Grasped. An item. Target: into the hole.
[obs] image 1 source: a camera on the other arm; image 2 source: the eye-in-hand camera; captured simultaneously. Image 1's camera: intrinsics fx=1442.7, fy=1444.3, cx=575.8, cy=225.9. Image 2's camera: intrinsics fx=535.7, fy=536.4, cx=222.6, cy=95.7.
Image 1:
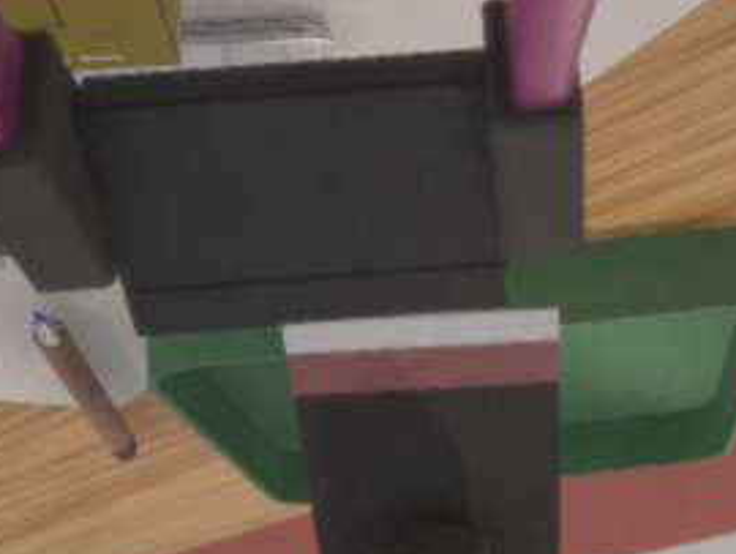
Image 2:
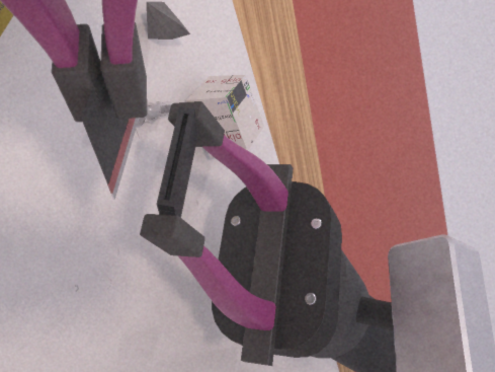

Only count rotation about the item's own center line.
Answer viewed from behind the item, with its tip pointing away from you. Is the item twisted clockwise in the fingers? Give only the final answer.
Yes

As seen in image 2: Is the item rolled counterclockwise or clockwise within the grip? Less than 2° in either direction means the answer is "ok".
Clockwise

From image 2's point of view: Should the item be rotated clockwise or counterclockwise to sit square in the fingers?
Counterclockwise

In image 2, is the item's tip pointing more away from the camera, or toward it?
Away
